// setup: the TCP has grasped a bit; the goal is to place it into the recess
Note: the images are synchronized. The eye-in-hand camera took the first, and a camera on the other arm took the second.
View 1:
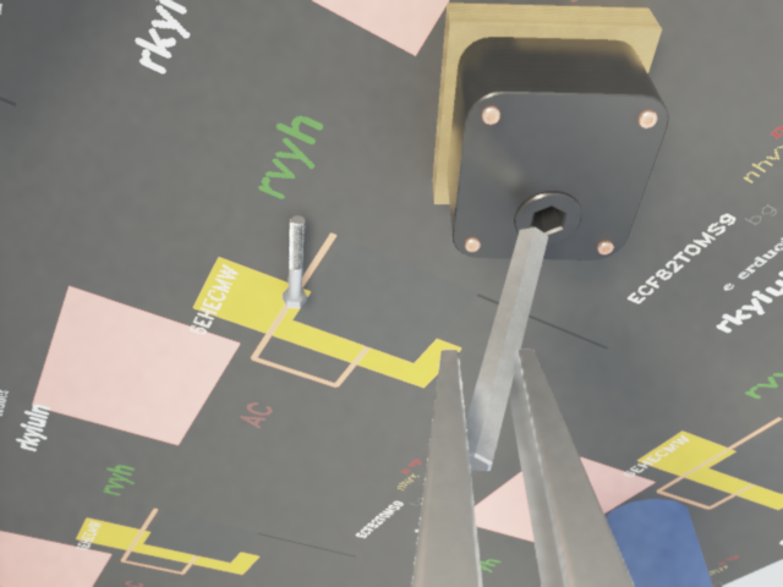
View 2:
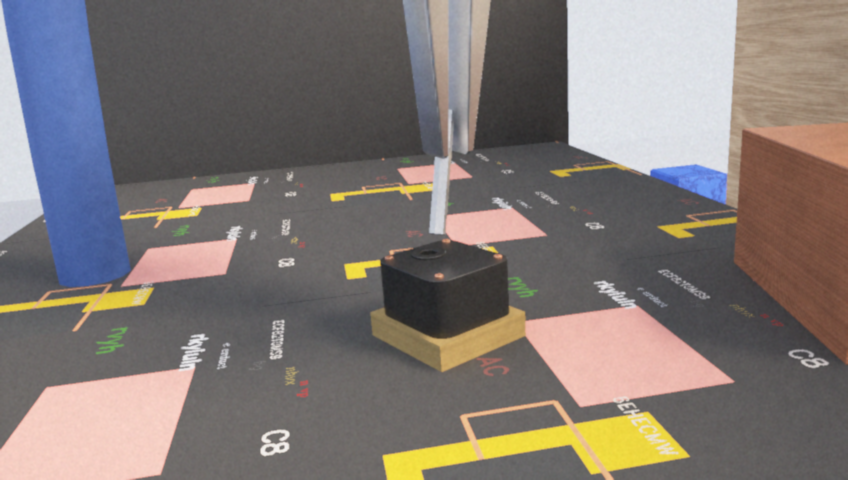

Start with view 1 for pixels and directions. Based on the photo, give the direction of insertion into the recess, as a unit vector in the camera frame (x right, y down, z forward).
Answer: [0.00, -0.71, 0.70]

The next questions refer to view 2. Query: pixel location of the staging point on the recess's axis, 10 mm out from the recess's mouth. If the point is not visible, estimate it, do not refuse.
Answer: (427, 232)

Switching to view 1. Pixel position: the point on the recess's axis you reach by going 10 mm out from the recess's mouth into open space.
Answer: (554, 246)

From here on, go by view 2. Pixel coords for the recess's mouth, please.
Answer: (428, 252)

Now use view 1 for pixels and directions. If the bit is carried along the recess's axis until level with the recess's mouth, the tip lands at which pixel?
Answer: (528, 216)

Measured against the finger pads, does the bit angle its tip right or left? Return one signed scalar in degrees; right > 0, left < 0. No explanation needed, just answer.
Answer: 18

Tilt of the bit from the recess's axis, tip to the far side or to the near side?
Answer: near side

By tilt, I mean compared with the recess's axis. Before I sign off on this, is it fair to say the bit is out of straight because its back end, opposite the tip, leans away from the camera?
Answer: Yes

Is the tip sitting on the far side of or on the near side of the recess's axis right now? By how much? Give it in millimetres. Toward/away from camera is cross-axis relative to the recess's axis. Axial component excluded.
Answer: 2.8 mm to the near side

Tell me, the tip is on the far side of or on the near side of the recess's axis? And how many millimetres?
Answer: 2.8 mm to the near side

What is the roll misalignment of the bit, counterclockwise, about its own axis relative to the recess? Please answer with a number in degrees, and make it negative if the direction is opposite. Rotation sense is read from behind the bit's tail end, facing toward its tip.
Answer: 1

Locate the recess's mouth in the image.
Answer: (548, 220)

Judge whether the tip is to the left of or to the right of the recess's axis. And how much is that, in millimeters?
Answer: 4.5 mm left

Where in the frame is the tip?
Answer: (533, 237)

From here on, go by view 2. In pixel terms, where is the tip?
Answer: (437, 234)

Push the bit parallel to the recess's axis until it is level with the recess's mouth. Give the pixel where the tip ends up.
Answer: (438, 250)

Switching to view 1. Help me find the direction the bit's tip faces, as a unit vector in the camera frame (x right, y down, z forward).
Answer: [0.31, -0.78, 0.55]

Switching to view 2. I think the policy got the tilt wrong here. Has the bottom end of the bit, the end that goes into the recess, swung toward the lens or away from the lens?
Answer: toward

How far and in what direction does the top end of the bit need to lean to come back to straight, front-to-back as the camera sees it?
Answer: 18° toward the camera

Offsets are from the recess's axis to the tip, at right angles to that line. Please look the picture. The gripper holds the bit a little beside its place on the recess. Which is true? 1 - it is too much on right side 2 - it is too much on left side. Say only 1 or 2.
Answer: 1

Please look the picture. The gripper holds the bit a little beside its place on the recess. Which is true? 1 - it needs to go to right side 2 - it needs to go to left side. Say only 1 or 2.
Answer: 2
